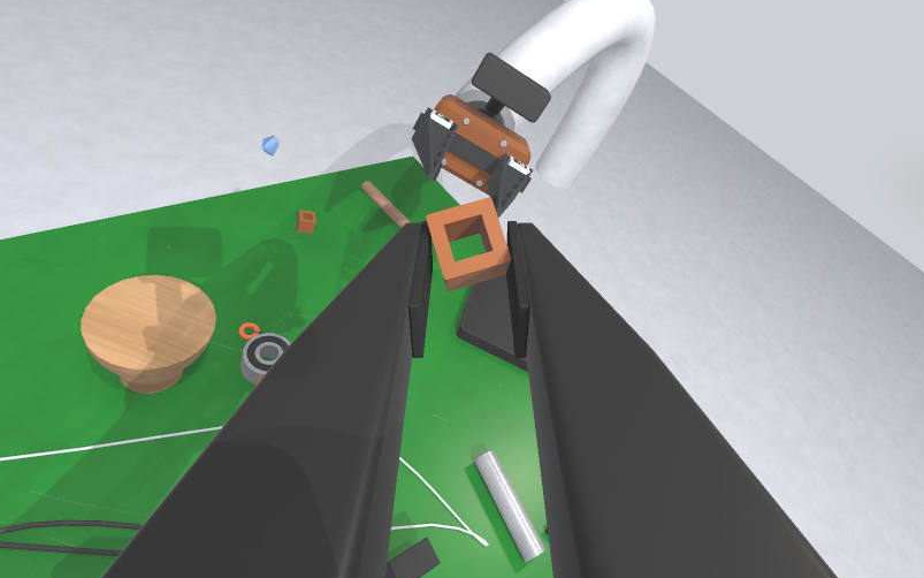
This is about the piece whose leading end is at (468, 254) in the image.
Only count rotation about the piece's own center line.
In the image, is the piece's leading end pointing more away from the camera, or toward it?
away

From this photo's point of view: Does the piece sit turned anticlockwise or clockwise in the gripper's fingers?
anticlockwise
